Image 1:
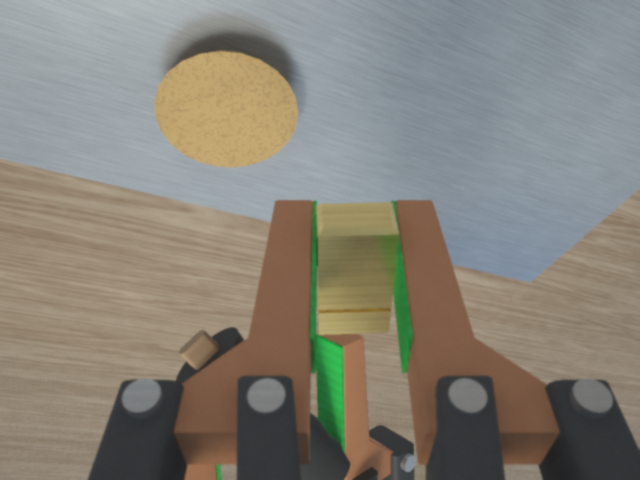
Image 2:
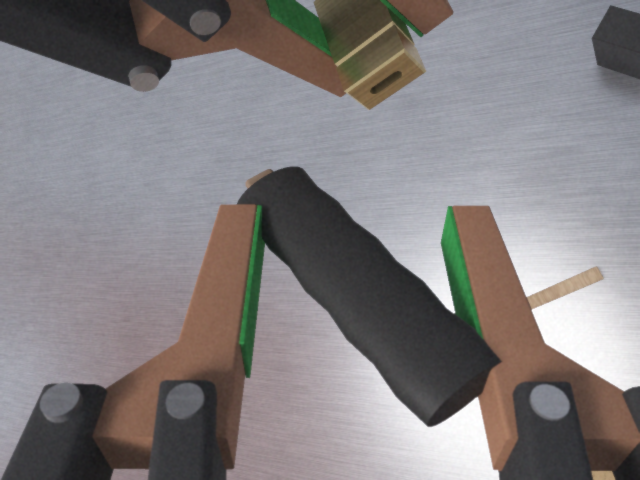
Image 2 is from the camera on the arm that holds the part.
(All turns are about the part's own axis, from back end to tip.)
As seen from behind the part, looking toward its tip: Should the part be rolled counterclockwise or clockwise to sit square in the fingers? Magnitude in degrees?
clockwise, 9°
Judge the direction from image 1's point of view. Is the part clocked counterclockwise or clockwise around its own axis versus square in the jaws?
clockwise
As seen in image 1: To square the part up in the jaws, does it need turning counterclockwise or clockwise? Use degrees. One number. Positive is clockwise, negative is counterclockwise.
-9
